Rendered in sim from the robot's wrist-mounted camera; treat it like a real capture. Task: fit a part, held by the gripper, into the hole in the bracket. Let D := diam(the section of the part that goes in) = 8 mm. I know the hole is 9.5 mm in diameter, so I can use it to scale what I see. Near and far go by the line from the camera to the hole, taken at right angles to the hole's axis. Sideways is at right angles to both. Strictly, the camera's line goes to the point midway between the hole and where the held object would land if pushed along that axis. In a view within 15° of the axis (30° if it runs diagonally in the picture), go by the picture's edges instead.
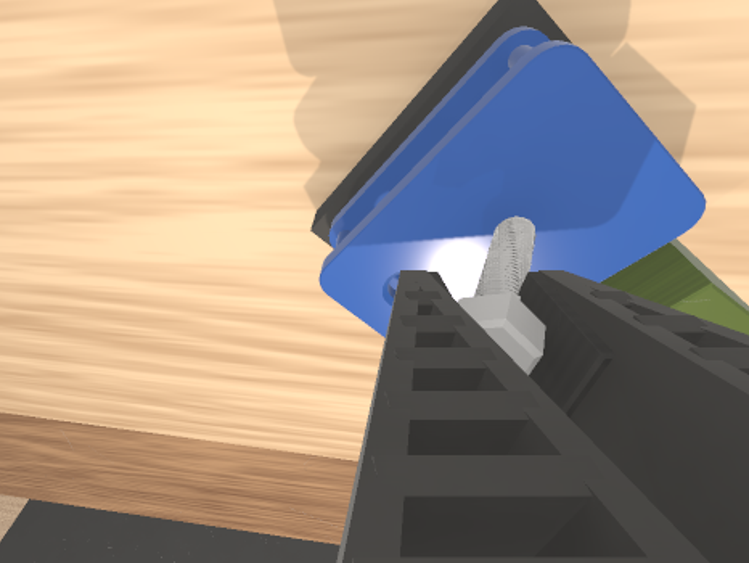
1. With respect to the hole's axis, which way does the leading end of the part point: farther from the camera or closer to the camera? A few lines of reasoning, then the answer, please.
If it were straight, the part would be seen about 31° from end-on
It's seen about 24° from end-on
Its back end leans 31 - 24 = 7° closer to the camera, so its leading end points farther from the camera
So: farther

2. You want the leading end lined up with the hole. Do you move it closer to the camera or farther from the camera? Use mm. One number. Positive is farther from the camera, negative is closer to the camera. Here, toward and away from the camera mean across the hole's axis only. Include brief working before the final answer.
Leading end at (514, 233), hole at (406, 290)
Gap along the axis ≈ 4.4 mm
Pushed straight in, it lands at (510, 224)
Its miss has a component of 37.5 px closer to the camera
Scale that way ≈ 3.53 px/mm
Offset = 37.5 / 3.53 = 10.6 mm
So: 10.6

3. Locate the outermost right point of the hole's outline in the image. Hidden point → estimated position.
(425, 286)

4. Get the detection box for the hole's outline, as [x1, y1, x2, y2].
[388, 275, 425, 305]

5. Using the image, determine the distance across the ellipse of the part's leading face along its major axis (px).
41 px

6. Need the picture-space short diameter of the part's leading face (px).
33 px

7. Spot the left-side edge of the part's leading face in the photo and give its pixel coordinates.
(494, 237)

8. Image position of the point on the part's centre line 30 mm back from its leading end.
(496, 307)

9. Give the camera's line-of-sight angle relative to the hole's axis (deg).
34°
